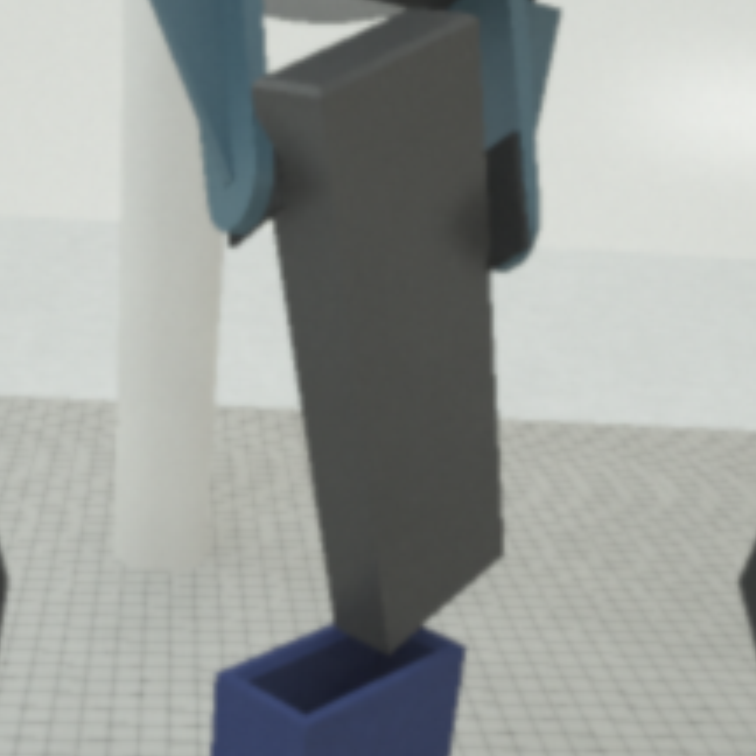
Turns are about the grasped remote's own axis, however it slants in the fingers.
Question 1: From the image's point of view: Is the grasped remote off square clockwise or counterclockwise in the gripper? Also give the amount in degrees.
Counterclockwise, 21°
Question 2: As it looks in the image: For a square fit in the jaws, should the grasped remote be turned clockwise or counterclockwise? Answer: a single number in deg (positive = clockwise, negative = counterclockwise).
21
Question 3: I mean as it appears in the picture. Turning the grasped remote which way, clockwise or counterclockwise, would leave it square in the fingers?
Clockwise
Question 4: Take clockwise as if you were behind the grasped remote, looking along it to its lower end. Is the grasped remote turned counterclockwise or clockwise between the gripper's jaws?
Counterclockwise
